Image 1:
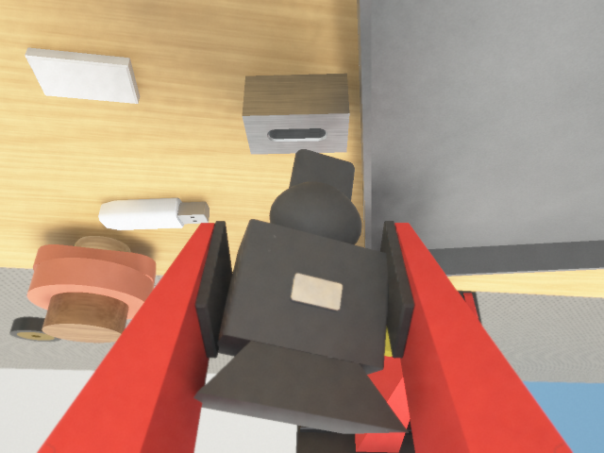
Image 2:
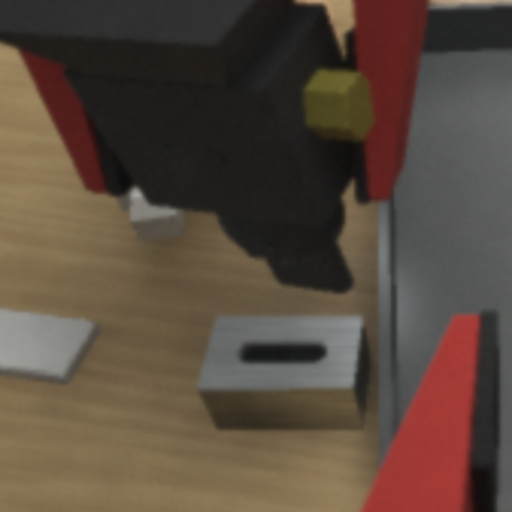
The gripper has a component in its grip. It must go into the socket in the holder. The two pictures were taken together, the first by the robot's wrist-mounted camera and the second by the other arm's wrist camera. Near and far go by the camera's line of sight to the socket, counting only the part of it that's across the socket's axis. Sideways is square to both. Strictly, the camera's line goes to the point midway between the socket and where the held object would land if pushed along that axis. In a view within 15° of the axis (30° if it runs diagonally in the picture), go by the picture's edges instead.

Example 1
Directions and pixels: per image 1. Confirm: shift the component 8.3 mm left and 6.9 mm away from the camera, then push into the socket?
No. Tilt the component's rear end 9 deg right, pivoting on its tip. Roll it 18 deg counterclockwise, as seen from its rear end. Then make that move, and slide it straight in.
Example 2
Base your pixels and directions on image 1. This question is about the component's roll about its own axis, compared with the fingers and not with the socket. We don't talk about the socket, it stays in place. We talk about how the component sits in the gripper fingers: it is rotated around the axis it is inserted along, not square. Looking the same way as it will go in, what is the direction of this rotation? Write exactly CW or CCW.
CW
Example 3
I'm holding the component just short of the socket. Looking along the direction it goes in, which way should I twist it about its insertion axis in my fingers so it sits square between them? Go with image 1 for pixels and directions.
Counterclockwise
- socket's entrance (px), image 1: (297, 135)
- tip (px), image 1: (325, 159)
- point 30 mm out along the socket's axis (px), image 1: (296, 220)
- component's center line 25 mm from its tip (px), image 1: (313, 239)
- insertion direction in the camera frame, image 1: [0.00, -0.88, 0.47]
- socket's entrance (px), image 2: (282, 351)
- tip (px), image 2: (315, 281)
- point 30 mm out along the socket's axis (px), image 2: (248, 252)
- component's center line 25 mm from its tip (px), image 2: (269, 189)
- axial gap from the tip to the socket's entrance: 14.4 mm
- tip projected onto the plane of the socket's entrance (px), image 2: (327, 326)
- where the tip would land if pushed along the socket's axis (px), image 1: (324, 119)
